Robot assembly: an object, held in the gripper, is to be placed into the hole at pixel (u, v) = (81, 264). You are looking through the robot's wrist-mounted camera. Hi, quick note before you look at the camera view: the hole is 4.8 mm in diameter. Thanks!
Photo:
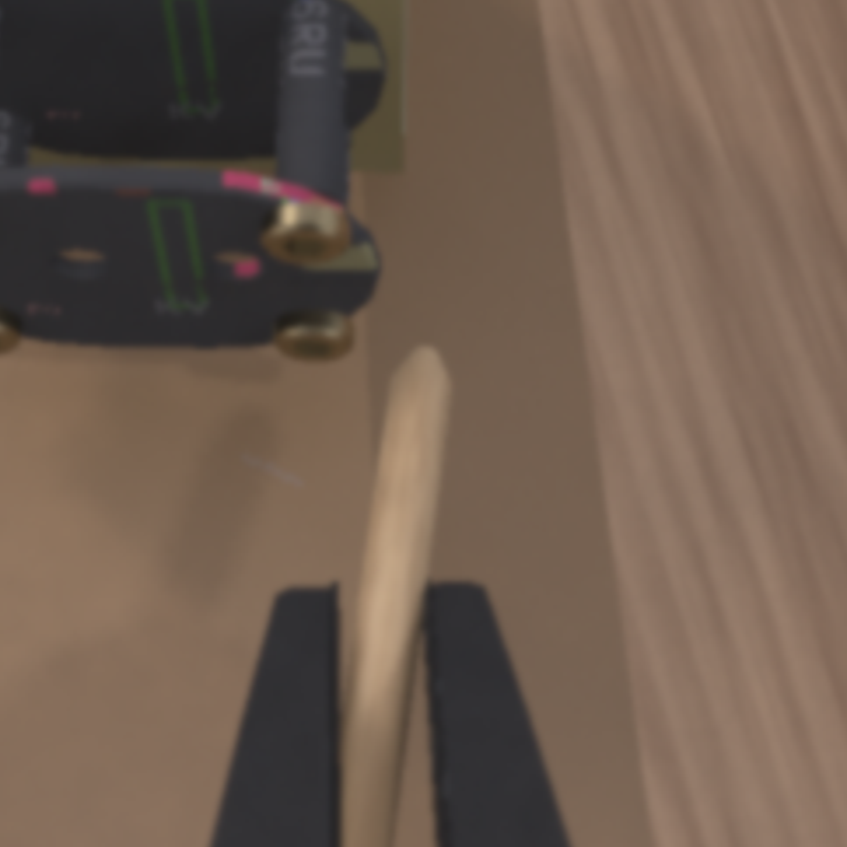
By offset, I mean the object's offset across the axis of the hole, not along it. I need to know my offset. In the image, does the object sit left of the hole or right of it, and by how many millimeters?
Right of it, 27.0 mm
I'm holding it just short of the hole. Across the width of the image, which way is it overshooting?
To the right.
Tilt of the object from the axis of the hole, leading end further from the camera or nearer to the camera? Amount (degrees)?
Further, 16.0°
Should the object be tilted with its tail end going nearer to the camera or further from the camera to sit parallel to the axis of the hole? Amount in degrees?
Further, 16.0°
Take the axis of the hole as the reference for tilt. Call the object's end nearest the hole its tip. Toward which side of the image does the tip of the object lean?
Right
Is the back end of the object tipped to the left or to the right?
left
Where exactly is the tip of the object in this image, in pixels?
(425, 355)
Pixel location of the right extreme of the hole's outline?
(112, 266)
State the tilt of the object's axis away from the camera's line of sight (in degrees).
49.8°
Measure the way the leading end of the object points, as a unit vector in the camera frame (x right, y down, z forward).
[0.12, -0.74, 0.67]
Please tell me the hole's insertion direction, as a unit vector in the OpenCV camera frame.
[0.02, -0.90, 0.43]
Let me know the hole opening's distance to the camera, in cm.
18.9 cm
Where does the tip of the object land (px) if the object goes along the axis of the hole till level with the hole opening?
(426, 278)
